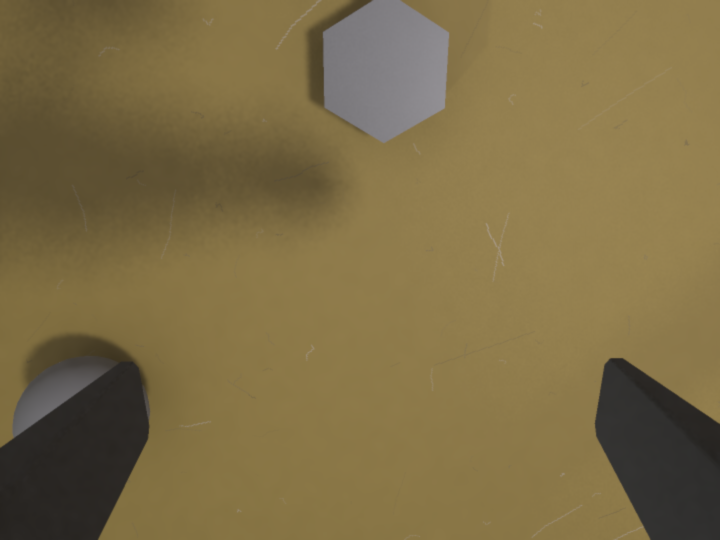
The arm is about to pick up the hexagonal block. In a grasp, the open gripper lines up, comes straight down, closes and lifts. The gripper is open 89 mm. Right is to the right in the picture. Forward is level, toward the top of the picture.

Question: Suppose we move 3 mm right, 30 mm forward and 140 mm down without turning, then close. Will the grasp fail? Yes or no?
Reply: Yes

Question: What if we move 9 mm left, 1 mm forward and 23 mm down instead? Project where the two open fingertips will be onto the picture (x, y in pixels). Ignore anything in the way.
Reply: (141, 337) and (520, 334)

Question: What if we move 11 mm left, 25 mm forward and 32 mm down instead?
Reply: (133, 229) and (514, 224)
